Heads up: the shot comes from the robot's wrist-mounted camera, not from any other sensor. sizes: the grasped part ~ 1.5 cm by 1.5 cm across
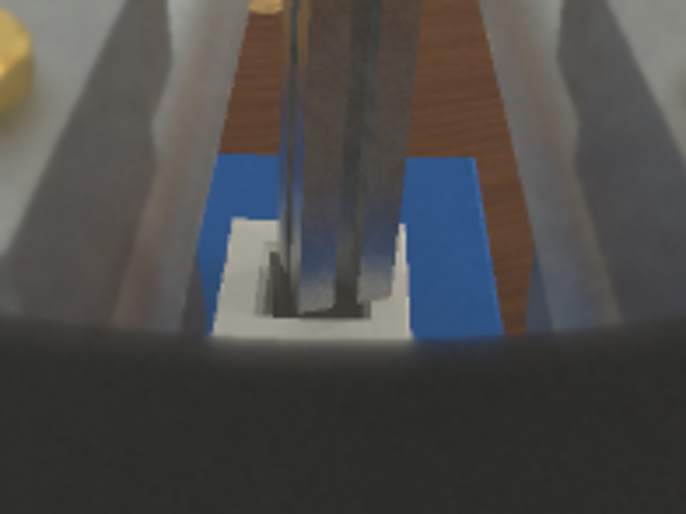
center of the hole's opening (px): [314, 279]
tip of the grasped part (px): [332, 274]
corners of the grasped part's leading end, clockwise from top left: [277, 250], [363, 237], [390, 297], [298, 313]
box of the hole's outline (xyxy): [262, 246, 363, 314]
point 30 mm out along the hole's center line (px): [313, 142]
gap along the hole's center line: 1.7 mm
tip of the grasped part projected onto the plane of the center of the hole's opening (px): [332, 280]
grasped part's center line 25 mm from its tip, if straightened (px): [333, 160]
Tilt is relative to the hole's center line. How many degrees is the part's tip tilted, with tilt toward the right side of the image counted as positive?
-2°
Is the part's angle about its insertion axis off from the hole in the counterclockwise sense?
Yes.
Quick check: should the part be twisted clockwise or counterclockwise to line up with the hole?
clockwise
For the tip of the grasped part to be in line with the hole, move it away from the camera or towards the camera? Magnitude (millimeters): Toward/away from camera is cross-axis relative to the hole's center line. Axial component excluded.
0.3 mm away
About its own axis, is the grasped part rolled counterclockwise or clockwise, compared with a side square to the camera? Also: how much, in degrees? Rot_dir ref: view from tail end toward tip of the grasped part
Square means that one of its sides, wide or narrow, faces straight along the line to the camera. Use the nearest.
18 degrees counterclockwise
